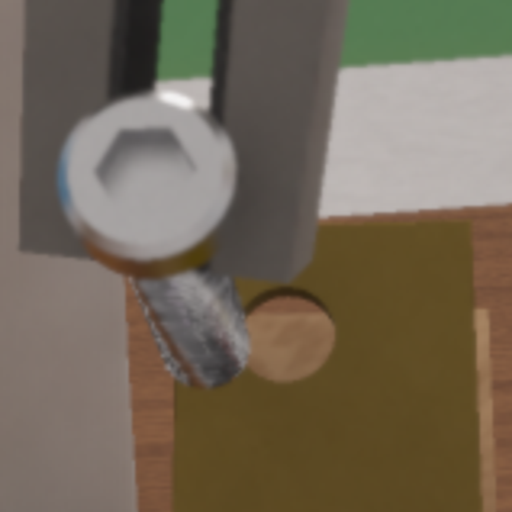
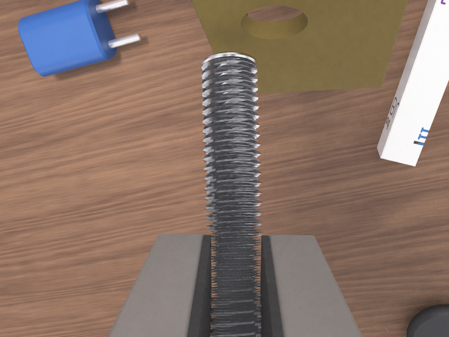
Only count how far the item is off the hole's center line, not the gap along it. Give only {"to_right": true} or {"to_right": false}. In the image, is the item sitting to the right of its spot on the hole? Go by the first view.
{"to_right": false}

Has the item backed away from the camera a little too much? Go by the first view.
No

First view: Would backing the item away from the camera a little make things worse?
No

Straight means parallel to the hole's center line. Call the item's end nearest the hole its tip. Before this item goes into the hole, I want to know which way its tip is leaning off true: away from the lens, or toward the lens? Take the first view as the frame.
Away from the lens
